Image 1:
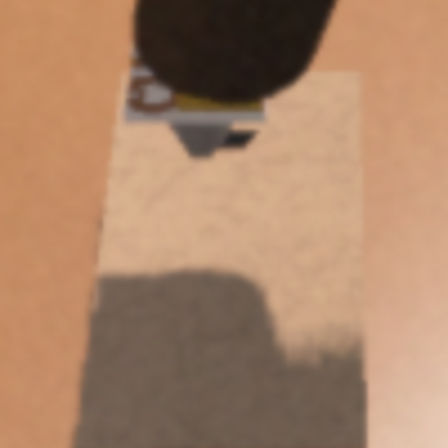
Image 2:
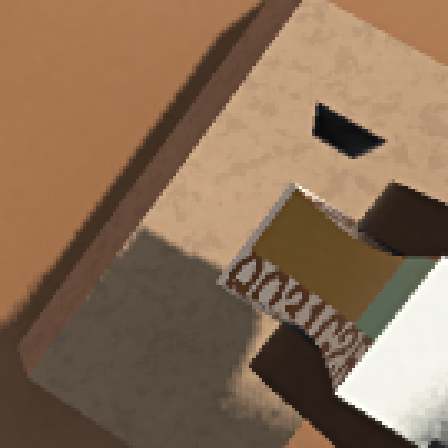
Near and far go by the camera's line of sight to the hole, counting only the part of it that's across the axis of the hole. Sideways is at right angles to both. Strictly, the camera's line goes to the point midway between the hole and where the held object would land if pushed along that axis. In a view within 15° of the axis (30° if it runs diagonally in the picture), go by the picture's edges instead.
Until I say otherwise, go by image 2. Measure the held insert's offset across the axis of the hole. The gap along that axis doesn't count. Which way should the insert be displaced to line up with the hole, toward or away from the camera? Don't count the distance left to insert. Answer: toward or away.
away
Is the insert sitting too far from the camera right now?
No
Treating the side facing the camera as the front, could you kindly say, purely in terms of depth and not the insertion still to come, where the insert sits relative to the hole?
In front of it
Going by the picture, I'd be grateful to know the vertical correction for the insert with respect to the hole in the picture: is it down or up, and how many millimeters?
Up, 12.9 mm
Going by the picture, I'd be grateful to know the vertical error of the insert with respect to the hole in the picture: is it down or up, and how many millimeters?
Down, 12.9 mm
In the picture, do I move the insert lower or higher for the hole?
Move it higher in the picture.
